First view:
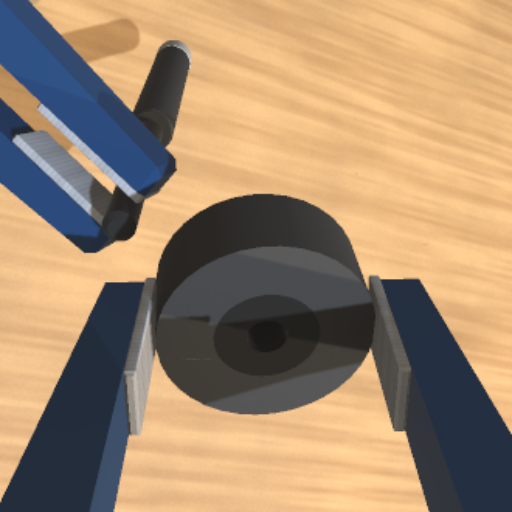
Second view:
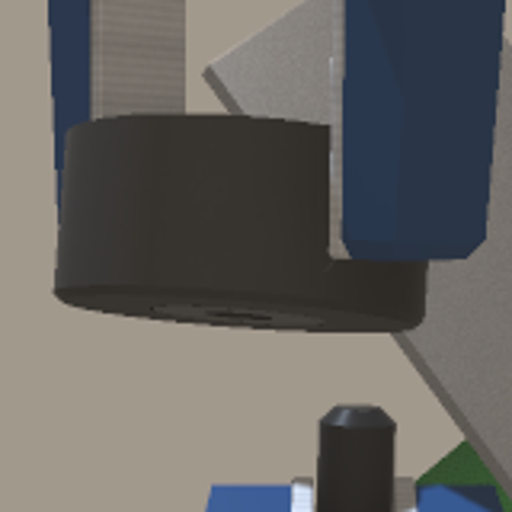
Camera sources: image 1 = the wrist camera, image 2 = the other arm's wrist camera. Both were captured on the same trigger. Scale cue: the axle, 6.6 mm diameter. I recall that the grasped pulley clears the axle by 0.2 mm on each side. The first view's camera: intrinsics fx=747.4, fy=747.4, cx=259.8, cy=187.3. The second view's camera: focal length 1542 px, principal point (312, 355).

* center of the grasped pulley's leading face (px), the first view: (256, 276)
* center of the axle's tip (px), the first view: (118, 229)
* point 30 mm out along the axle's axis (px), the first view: (88, 318)
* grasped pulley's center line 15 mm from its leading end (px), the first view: (266, 330)
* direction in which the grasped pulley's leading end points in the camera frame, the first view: [-0.11, -0.51, 0.85]
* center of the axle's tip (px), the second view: (358, 407)
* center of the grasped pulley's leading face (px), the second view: (238, 315)
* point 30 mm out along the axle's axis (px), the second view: (370, 49)
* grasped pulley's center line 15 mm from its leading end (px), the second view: (250, 168)
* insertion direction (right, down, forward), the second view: [-0.03, 1.00, 0.09]
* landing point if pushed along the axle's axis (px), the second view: (237, 373)
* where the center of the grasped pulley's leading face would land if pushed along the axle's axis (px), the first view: (256, 261)
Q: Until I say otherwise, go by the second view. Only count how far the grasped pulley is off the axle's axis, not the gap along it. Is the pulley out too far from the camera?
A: Yes
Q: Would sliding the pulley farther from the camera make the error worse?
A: Yes
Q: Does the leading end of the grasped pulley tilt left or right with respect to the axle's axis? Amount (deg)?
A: left, 2°
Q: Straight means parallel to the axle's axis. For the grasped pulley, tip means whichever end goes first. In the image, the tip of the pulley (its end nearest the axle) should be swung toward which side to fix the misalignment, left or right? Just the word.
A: right
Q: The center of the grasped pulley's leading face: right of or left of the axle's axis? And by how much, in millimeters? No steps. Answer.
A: left, 11 mm
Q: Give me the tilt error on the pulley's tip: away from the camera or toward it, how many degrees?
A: Toward the camera, 8°
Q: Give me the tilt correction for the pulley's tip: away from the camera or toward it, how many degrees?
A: Away from the camera, 8°
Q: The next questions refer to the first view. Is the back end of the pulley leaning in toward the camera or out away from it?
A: away
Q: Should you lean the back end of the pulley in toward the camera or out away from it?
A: toward
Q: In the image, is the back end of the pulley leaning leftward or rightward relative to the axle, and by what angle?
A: Rightward, 6°
